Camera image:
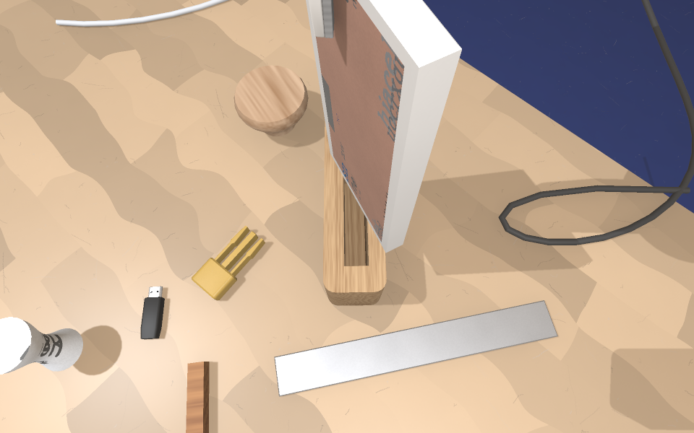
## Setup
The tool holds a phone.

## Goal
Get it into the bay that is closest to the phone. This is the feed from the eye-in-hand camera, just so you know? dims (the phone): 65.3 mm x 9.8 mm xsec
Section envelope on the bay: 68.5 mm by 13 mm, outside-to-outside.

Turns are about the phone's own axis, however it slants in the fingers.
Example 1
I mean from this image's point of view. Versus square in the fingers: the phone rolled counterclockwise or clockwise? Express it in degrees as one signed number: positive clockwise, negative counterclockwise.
-28
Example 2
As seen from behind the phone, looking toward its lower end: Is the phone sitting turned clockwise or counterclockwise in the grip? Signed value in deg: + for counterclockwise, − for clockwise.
28
